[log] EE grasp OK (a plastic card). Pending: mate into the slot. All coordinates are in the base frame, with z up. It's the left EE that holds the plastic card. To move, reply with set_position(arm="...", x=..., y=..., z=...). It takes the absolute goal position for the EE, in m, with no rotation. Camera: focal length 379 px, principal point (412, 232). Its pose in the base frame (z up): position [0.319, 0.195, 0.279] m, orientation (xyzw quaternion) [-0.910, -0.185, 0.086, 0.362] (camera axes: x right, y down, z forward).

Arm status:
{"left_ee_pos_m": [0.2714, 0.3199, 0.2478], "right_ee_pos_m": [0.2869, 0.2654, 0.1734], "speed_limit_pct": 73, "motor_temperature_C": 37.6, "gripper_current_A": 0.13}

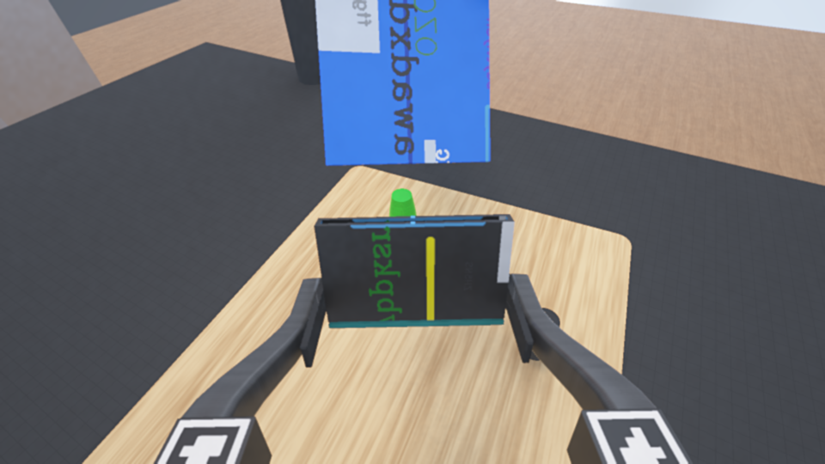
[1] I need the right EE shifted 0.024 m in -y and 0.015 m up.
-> set_position(arm="right", x=0.2869, y=0.2414, z=0.1884)
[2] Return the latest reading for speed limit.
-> 73%
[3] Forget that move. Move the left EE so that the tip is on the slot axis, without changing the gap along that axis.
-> set_position(arm="left", x=0.2775, y=0.3070, z=0.2532)
